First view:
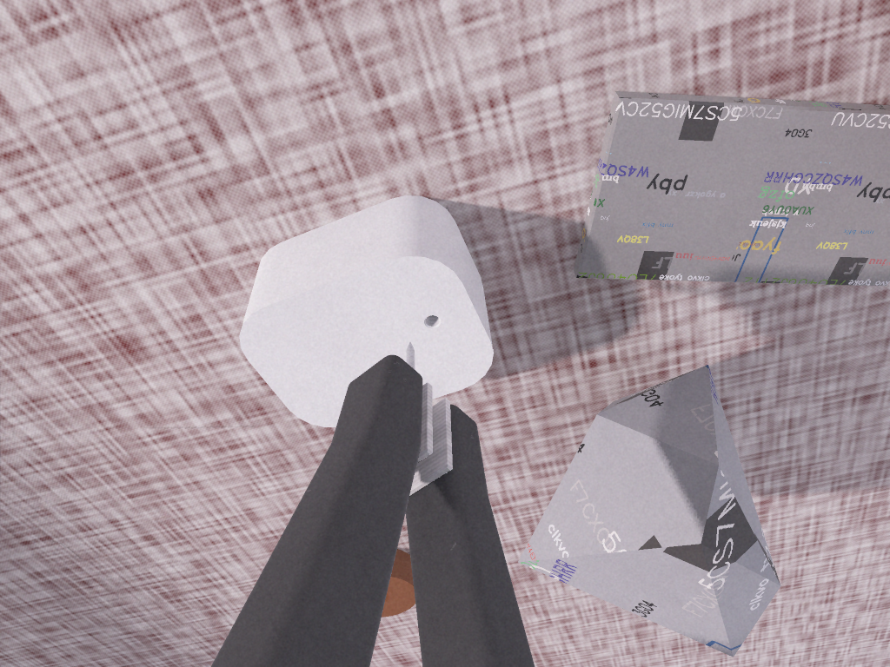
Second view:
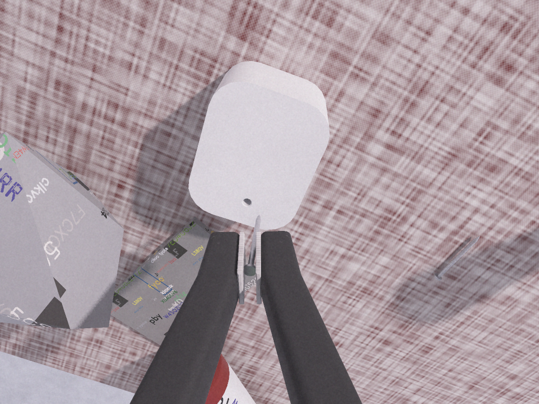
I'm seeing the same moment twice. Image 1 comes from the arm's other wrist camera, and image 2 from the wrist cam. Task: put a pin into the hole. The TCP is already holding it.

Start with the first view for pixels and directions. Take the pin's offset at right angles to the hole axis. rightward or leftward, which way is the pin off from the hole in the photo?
leftward
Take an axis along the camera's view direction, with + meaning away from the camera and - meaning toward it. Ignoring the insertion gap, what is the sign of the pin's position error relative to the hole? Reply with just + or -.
-
